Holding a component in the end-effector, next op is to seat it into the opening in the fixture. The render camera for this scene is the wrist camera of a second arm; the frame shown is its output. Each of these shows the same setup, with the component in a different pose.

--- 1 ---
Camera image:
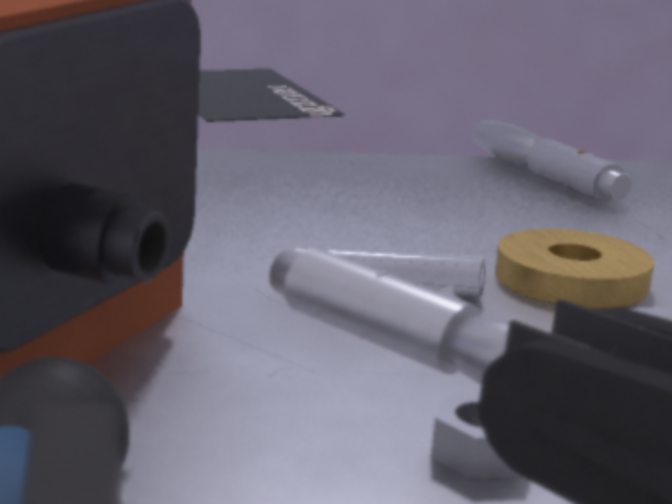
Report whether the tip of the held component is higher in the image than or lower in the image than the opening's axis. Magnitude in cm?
Higher, 0.14 cm
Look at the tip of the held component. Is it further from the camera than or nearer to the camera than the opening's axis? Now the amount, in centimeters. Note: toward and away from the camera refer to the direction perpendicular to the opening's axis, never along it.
Further, 0.31 cm
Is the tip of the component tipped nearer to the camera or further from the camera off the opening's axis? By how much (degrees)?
Further, 14 degrees
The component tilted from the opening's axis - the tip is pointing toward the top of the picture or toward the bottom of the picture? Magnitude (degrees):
Up, 7 degrees
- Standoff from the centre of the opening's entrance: 2.48 cm

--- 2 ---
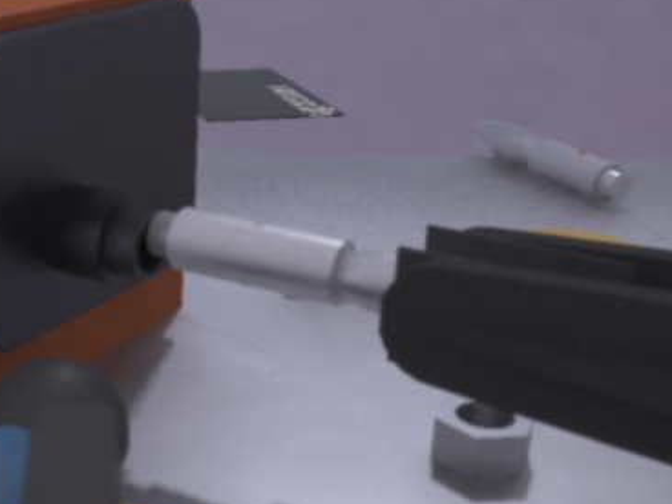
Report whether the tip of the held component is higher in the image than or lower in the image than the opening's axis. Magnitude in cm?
Higher, 0.28 cm
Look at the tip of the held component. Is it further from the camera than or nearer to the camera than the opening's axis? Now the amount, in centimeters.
Further, 0.06 cm
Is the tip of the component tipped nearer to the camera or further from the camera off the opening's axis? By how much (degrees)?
0 degrees
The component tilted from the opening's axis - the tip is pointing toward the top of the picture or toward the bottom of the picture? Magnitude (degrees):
0 degrees
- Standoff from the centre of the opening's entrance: 0.02 cm

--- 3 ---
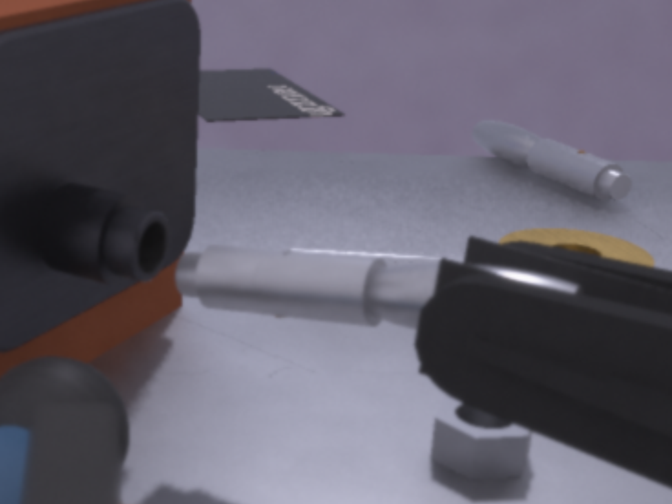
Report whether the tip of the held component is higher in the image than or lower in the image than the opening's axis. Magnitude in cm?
Lower, 0.32 cm
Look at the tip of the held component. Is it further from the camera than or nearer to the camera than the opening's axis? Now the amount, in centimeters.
Further, 0.16 cm
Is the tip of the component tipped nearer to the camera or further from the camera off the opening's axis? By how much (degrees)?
Further, 3 degrees
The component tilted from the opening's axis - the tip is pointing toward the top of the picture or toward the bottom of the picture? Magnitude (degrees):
Down, 7 degrees
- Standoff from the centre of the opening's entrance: 0.73 cm
